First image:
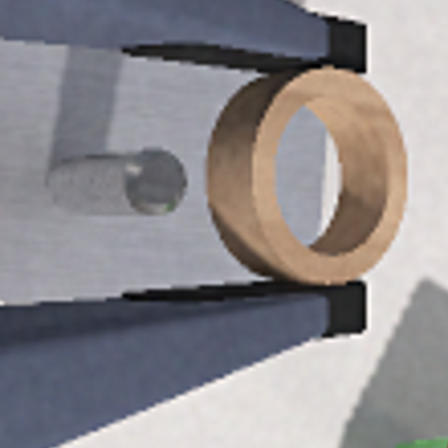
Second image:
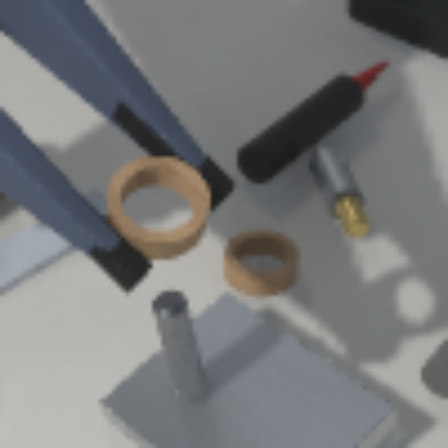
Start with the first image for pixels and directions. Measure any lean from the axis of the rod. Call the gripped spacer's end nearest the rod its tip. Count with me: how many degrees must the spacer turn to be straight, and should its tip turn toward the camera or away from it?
17 degrees, away from the camera.
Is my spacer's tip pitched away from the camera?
No.
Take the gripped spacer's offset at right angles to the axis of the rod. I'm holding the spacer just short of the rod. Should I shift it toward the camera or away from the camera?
I should shift it toward the camera.
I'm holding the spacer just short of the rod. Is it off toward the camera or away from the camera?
It's off away from the camera.
